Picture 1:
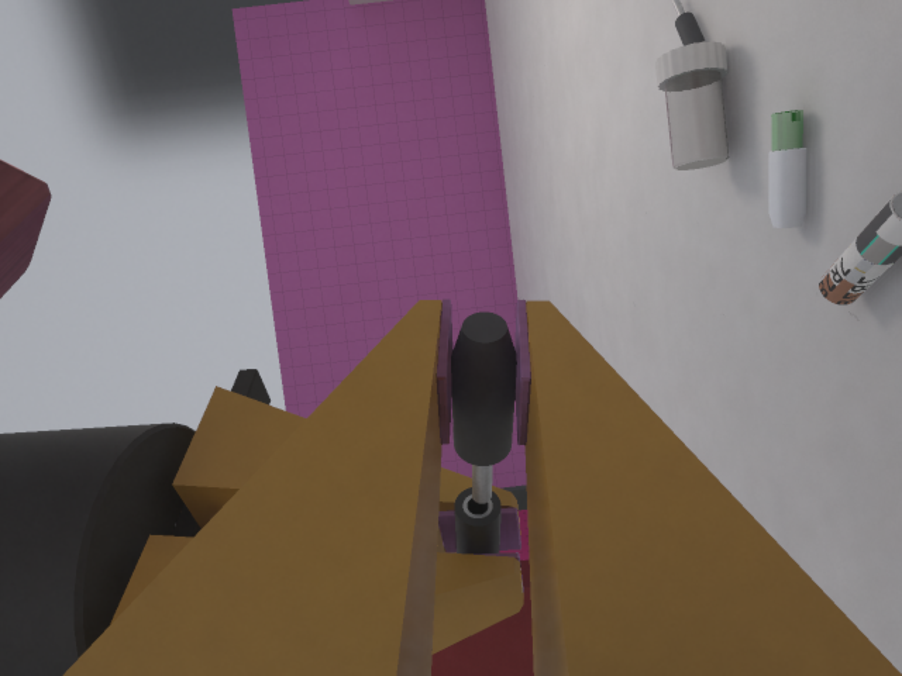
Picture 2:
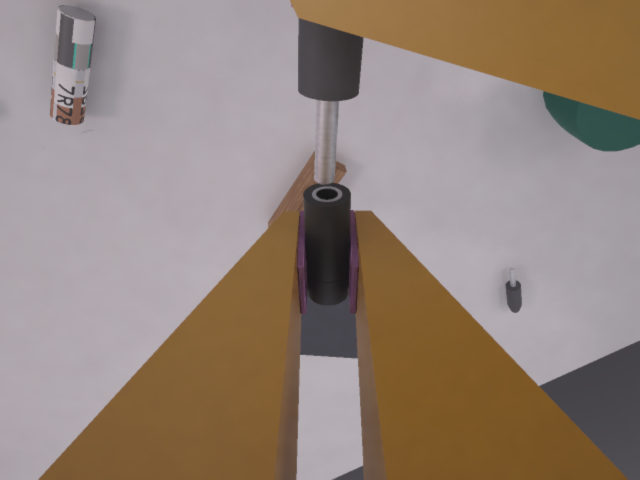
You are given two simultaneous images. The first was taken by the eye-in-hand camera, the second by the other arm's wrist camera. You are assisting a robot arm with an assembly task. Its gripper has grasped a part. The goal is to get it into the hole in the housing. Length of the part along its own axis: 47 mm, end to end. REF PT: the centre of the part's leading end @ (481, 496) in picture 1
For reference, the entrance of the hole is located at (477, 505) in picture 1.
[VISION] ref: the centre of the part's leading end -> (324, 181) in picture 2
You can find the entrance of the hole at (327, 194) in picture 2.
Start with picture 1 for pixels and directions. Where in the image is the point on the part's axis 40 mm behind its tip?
(484, 357)
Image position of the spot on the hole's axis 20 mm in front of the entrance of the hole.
(477, 441)
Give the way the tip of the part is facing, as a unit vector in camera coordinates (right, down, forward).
[0.01, 0.72, 0.69]
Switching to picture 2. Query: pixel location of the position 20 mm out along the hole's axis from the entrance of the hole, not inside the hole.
(326, 94)
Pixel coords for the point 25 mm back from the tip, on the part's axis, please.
(330, 48)
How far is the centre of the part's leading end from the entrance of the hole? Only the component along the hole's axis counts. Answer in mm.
2 mm
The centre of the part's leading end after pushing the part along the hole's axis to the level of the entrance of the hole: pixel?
(324, 192)
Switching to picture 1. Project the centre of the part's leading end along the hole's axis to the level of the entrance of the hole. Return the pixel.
(481, 503)
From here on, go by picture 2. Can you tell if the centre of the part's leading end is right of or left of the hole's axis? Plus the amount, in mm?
left, 1 mm
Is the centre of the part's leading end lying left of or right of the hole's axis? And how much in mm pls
left, 1 mm
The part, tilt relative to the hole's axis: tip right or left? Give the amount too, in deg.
left, 3.1°
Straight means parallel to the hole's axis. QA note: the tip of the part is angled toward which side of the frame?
Left
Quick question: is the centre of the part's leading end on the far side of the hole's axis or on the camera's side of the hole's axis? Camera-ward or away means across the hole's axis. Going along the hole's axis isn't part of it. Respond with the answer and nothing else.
far side
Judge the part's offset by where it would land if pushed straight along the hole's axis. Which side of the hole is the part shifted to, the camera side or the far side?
The far side, 1 mm.
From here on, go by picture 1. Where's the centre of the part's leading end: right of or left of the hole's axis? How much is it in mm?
right, 1 mm
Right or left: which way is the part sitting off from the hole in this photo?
right
